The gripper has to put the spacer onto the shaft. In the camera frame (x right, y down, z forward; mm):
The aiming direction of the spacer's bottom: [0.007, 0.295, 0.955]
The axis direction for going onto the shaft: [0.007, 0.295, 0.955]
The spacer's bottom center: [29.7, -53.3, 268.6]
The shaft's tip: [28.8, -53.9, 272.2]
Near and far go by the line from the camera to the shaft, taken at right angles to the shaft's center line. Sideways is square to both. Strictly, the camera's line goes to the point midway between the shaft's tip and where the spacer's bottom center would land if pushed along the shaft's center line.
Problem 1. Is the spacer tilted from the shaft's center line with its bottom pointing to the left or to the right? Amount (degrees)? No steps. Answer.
0 degrees
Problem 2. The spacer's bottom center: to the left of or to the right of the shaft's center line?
right
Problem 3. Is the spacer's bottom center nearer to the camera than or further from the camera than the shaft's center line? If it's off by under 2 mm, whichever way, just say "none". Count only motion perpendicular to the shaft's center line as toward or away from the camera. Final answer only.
none
